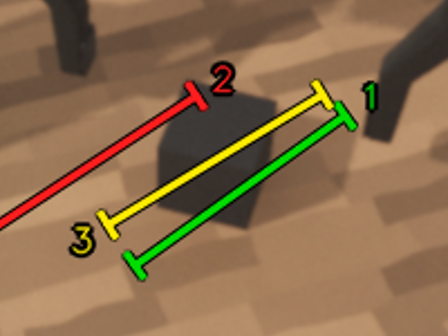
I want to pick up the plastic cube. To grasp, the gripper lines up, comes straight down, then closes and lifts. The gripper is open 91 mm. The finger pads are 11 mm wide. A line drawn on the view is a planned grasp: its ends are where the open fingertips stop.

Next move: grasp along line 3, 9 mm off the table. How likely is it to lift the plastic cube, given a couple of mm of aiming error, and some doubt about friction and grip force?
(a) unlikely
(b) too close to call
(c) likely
c
